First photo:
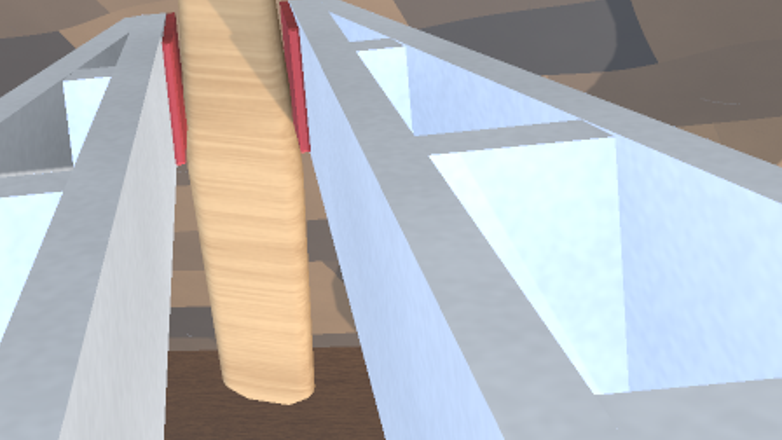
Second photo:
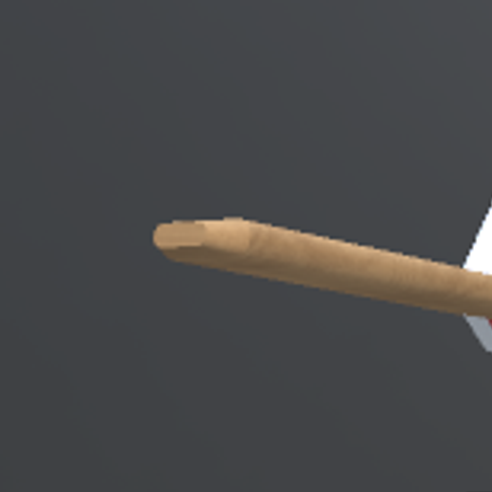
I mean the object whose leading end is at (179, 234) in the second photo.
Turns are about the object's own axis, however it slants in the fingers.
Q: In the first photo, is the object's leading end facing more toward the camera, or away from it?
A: Away
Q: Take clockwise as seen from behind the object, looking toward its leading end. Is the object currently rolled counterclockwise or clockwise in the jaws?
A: Clockwise
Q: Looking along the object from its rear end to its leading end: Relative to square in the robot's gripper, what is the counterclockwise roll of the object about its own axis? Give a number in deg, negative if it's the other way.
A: -15
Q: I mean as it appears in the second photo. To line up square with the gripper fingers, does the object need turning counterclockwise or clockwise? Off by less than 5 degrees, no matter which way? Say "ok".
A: Clockwise
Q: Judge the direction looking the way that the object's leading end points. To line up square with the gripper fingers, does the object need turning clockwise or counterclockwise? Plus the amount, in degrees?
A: Counterclockwise, 15 degrees
